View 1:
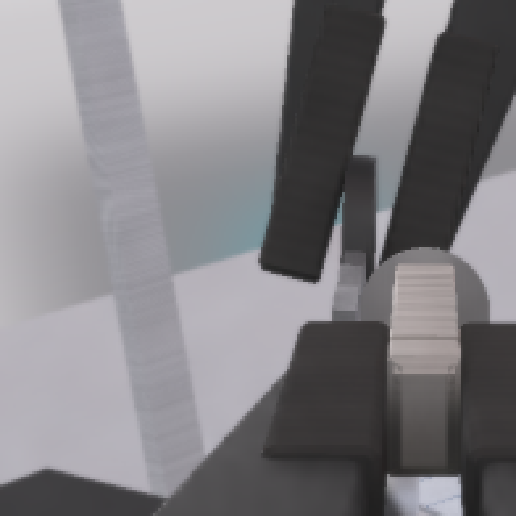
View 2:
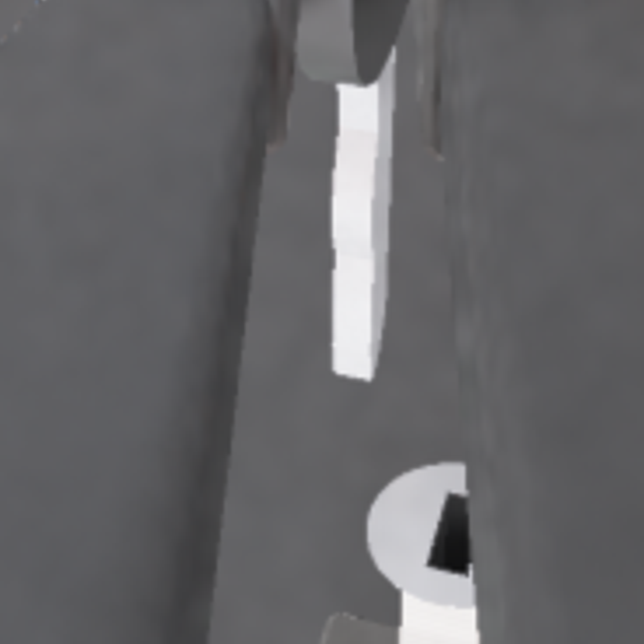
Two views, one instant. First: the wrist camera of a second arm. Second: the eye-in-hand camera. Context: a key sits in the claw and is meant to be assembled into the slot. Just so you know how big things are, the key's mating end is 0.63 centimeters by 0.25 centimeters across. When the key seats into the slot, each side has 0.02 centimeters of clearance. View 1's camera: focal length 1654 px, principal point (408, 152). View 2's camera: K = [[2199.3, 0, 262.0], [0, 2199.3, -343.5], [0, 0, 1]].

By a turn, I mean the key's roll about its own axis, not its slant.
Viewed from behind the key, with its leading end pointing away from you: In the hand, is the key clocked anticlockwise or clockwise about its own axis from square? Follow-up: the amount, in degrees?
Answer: clockwise, 12°
